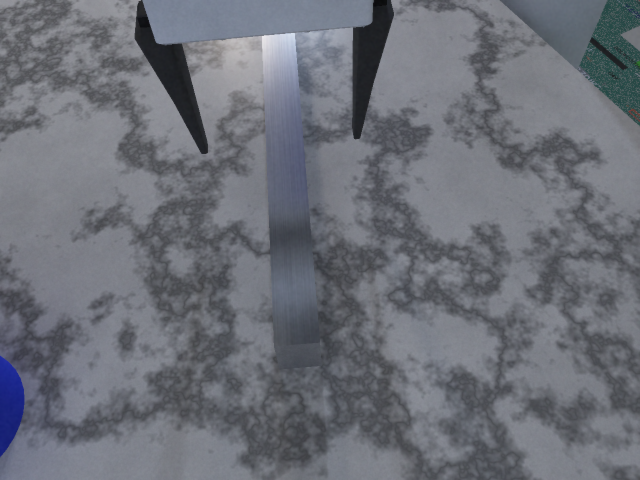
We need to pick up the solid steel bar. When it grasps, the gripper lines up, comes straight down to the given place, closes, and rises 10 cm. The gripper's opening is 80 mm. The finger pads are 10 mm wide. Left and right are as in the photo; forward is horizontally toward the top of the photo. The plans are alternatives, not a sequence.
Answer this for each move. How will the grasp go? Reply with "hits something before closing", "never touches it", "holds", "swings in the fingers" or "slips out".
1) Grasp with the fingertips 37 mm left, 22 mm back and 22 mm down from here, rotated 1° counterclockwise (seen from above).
hits something before closing
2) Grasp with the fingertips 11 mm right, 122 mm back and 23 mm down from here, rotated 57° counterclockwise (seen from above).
slips out
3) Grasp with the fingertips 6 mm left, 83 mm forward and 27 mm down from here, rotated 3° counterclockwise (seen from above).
swings in the fingers
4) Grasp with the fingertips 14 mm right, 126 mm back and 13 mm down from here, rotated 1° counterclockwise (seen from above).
never touches it
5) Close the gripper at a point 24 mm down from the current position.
holds
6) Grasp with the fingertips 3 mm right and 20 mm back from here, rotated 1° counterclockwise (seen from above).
never touches it
